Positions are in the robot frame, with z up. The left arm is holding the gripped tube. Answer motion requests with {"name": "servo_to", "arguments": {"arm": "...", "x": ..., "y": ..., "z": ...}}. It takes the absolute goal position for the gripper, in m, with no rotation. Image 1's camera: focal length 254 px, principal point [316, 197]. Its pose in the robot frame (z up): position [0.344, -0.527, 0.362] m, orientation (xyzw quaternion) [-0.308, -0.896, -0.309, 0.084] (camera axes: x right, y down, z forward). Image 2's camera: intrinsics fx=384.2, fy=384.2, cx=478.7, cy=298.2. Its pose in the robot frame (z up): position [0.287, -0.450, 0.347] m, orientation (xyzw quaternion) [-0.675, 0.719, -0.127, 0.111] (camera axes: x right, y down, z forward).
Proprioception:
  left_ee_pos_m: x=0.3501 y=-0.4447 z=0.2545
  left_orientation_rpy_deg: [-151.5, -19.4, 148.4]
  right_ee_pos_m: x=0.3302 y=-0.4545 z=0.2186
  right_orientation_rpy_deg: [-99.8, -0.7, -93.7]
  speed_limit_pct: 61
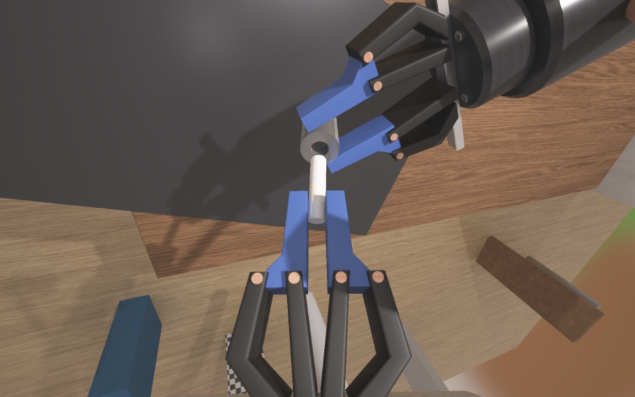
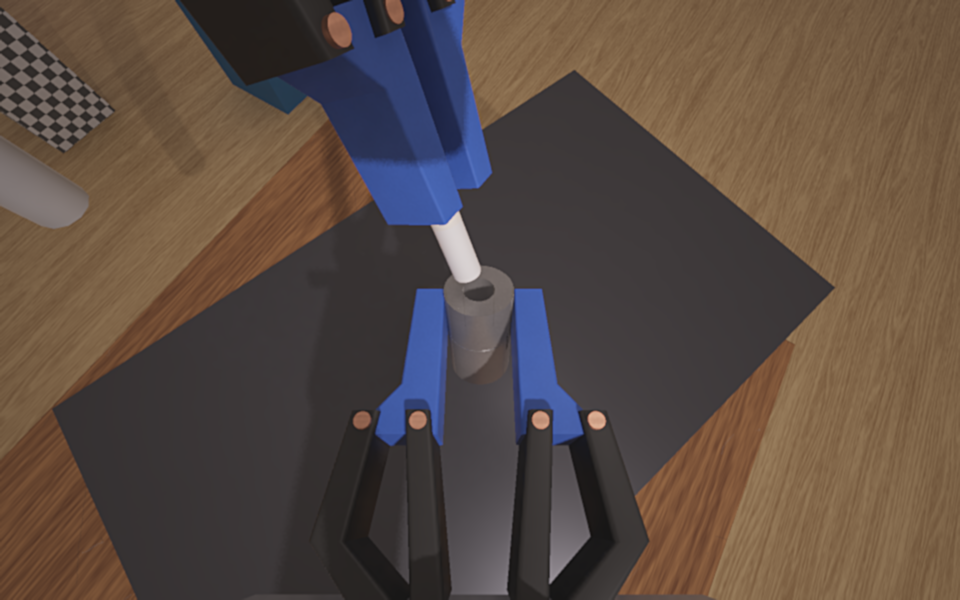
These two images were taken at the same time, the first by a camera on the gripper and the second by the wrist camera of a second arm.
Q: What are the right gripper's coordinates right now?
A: x=0.3302 y=-0.4545 z=0.2186
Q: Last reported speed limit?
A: 61%
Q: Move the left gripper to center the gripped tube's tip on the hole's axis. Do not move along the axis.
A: {"name": "servo_to", "arguments": {"arm": "left", "x": 0.3476, "y": -0.4478, "z": 0.2556}}
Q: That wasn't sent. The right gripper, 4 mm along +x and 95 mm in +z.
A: {"name": "servo_to", "arguments": {"arm": "right", "x": 0.3342, "y": -0.4545, "z": 0.3136}}
